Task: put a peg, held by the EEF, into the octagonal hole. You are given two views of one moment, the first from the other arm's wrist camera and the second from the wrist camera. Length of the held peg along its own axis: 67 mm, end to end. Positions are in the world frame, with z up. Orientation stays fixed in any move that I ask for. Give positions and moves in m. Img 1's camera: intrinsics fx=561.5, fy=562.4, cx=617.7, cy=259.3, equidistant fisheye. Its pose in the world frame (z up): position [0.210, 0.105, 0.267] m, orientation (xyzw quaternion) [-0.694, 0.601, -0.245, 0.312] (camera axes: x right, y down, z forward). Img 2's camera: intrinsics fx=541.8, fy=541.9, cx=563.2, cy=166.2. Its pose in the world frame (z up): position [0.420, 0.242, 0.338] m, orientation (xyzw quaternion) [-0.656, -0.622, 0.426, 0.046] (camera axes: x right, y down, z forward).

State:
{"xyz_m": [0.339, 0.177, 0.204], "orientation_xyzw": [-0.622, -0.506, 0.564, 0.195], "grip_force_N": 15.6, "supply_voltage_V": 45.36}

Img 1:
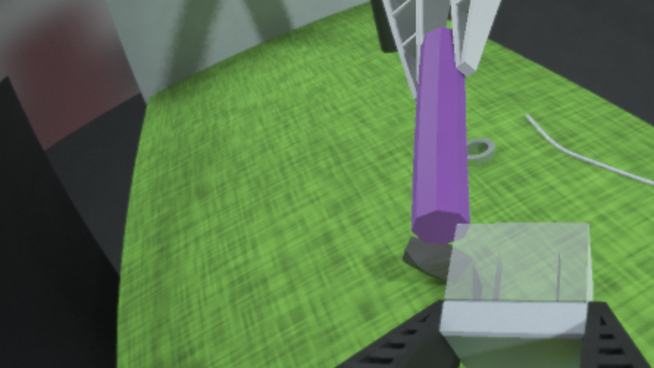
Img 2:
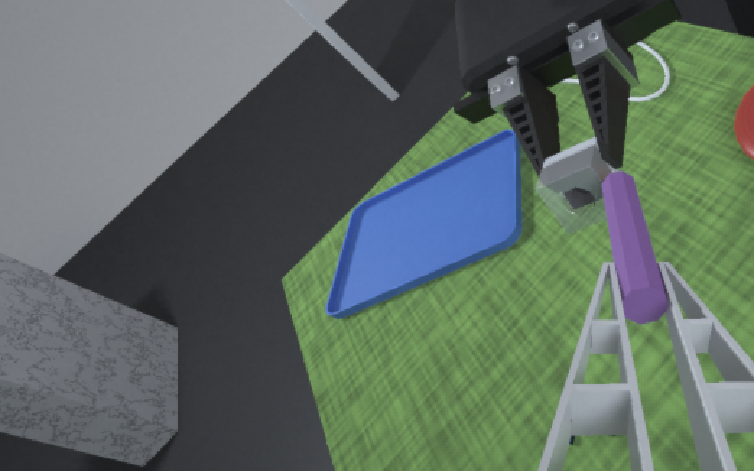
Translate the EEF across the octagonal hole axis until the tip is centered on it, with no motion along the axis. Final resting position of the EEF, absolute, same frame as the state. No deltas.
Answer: [0.343, 0.157, 0.200]

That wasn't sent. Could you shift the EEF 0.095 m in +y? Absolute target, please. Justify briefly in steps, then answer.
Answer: Now at [0.339, 0.177, 0.204]
Move by [0.000, 0.095, 0.000]
x: 0.339 + 0.000 = 0.339
y: 0.177 + 0.095 = 0.272
z: 0.204 + 0.000 = 0.204
Answer: [0.339, 0.272, 0.204]
